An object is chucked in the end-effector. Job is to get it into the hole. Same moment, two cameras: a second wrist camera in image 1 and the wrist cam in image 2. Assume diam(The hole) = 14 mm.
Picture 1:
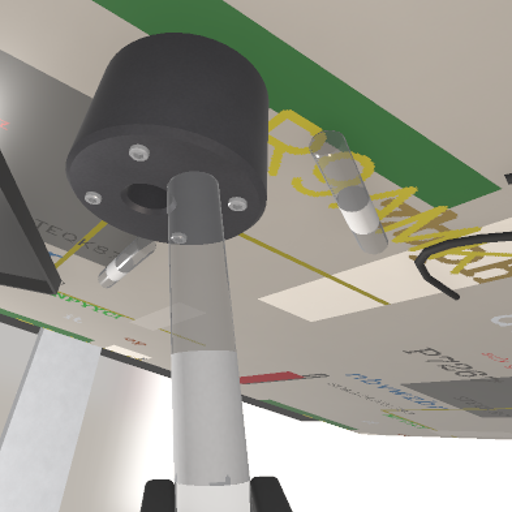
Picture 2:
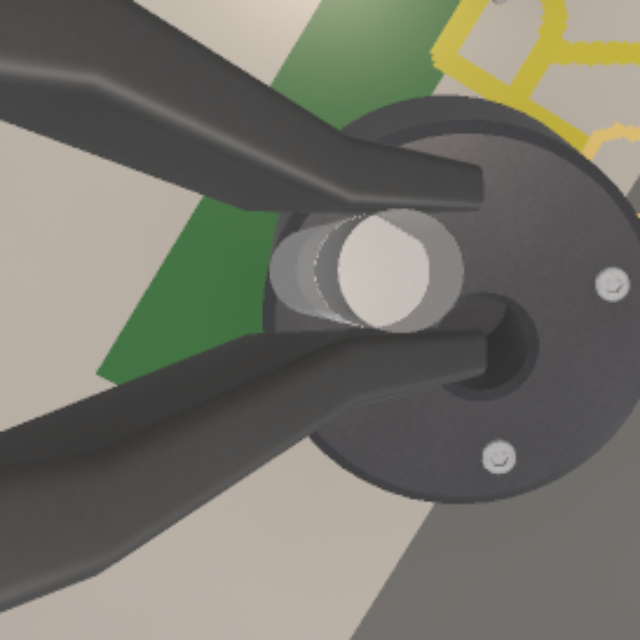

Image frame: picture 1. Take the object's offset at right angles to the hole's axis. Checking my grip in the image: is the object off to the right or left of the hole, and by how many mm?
Right, 10 mm

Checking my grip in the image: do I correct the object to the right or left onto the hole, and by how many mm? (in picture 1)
Left, 10 mm

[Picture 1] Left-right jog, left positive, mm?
10 mm

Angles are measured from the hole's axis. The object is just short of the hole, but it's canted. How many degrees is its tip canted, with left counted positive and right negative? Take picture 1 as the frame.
+12°

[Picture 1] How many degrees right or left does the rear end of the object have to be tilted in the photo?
12° left.

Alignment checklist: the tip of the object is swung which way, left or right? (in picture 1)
left

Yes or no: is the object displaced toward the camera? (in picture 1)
Yes

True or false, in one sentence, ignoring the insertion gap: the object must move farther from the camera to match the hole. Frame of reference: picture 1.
True, it must move farther from the camera.

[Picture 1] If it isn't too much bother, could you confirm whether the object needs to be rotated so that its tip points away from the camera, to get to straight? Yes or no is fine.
Yes

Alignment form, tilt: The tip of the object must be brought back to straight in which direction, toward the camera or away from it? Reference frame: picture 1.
The tip must be brought back 6° away from the camera.
